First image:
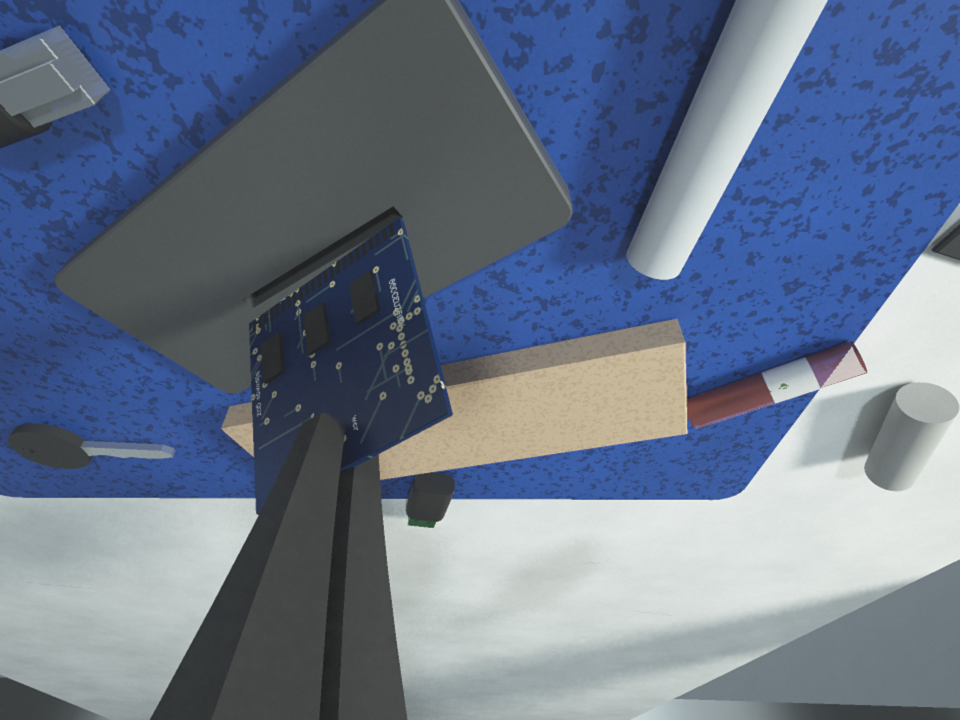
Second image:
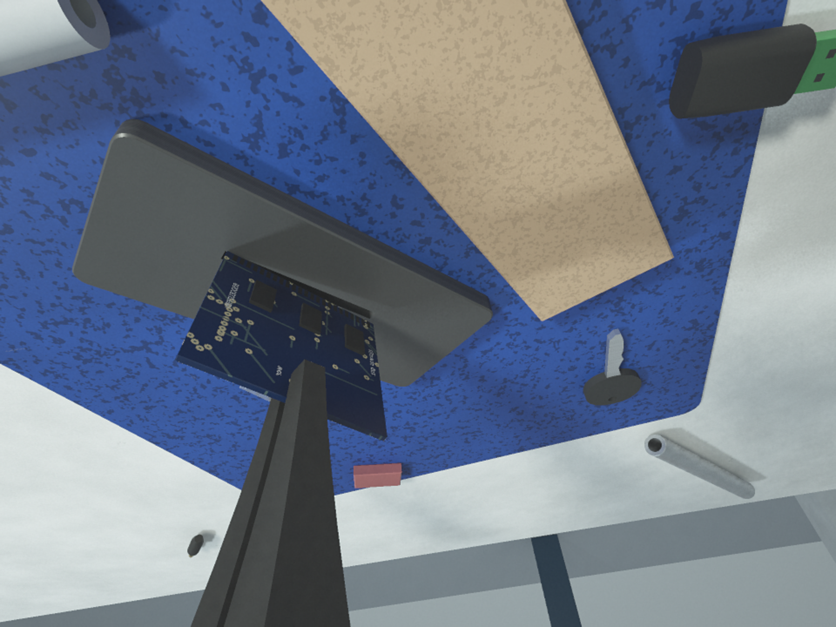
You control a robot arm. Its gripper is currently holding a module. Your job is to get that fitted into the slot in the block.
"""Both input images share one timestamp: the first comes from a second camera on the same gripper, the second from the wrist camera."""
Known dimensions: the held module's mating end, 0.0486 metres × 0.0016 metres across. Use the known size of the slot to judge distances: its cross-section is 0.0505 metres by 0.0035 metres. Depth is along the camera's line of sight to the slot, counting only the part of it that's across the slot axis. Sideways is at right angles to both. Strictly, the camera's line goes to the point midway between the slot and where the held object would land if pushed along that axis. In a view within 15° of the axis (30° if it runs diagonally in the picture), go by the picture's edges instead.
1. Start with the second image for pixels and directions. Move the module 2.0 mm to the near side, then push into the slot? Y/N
No. That move goes the wrong way. Swing the module's tail end 17.4° to the far side, pivoting on its leading end. Move the module 2.0 mm to the far side. Then push it straight in.
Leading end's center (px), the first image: (321, 274)
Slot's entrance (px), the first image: (316, 261)
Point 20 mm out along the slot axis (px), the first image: (297, 319)
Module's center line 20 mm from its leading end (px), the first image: (330, 342)
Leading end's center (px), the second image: (304, 291)
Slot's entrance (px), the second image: (304, 288)
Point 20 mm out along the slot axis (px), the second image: (299, 338)
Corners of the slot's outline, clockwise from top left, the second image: (225, 250), (375, 313), (369, 318), (220, 258)
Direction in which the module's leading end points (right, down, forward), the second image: [-0.15, -0.52, 0.84]
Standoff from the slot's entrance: 3.4 mm
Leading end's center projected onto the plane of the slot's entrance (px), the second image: (305, 283)
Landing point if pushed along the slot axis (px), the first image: (324, 265)

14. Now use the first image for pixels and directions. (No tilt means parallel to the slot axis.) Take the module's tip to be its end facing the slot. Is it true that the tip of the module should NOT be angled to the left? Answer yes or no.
yes

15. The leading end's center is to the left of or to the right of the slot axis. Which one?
Right

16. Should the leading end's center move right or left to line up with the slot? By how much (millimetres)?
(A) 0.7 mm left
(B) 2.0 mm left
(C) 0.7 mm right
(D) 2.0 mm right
B
